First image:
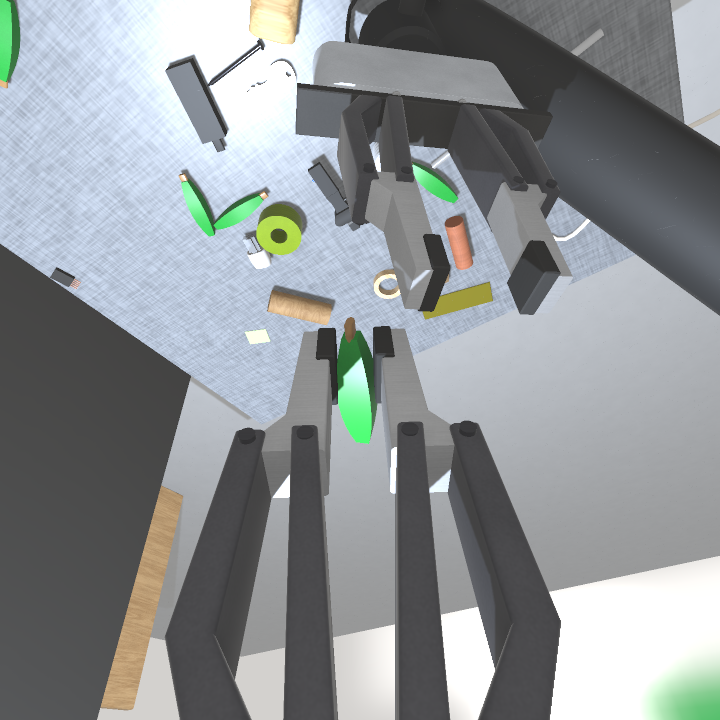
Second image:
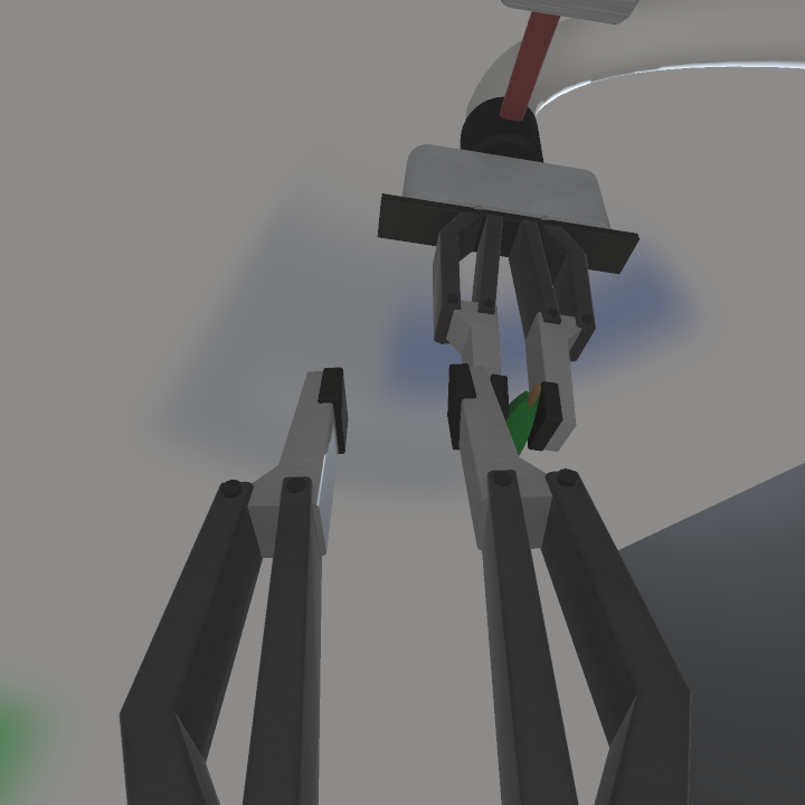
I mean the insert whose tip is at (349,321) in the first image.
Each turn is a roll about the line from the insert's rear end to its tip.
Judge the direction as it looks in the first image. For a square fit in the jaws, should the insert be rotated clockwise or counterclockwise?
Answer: Counterclockwise
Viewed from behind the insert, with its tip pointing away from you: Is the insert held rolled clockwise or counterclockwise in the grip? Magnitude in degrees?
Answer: 15.0° counterclockwise
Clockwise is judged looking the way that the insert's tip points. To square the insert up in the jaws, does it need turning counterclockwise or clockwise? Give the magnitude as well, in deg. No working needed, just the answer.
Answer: 15.0° clockwise
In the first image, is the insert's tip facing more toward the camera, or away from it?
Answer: Toward
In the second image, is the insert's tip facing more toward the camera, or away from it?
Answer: Toward
